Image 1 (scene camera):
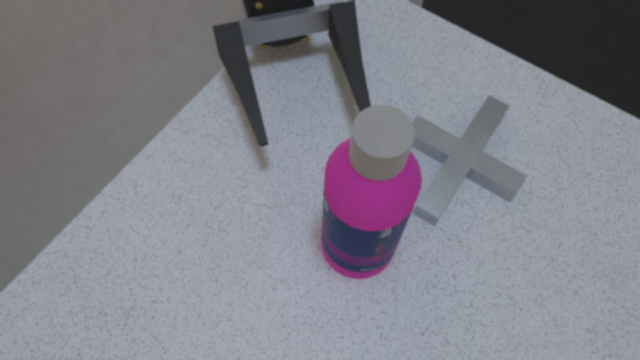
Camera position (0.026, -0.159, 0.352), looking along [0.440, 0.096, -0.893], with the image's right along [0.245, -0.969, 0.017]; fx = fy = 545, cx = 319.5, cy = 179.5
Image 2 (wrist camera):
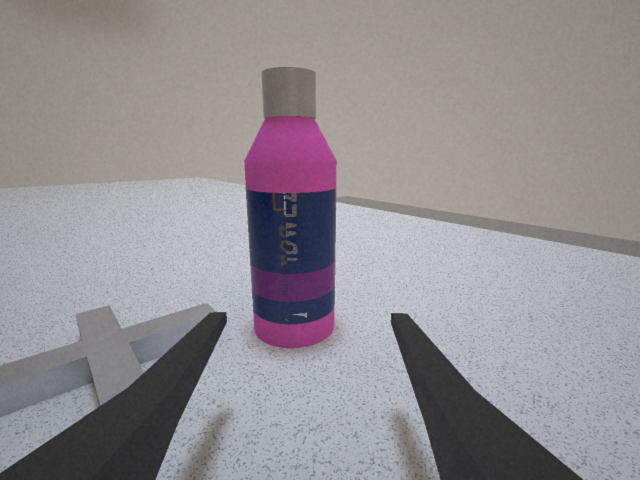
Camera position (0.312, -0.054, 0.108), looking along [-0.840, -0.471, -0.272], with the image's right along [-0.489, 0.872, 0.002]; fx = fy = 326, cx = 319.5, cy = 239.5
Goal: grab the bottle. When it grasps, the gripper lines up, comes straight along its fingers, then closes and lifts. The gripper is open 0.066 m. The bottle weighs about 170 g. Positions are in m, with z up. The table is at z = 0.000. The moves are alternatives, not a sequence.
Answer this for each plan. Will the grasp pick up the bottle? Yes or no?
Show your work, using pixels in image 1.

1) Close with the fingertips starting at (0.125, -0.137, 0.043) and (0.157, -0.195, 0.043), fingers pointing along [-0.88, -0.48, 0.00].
Open fingertips: (315, 261) and (421, 236)
Their height above the table: 0.043 m
Way in: clear.
The fingers overlap it by 0.045 m from their tips.
Width at the pads: 0.050 m
Once gripped, the pads press on it head-on.
Weight: about 170 g
Center of mass: (366, 206)
The pads can hold that.
Answer: Yes

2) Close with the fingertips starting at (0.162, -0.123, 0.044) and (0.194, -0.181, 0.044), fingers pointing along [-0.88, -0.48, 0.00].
Open fingertips: (309, 200) and (409, 177)
Their height above the table: 0.044 m
Way in: clear.
The fingers overlap it by 0.006 m from their tips.
They meet a corner or a slope.
That's too steep for friction to hold.
Answer: No

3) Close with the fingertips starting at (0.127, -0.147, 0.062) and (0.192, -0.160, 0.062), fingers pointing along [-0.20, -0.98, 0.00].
Open fingertips: (333, 250) and (379, 158)
Their height above the table: 0.062 m
Way in: clear.
The fingers overlap it by 0.020 m from their tips.
Width at the pads: 0.048 m
Once gripped, the pads press on it about 15° from head-on.
Weight: about 170 g
Center of mass: (366, 206)
The pads can hold that.
Answer: Yes
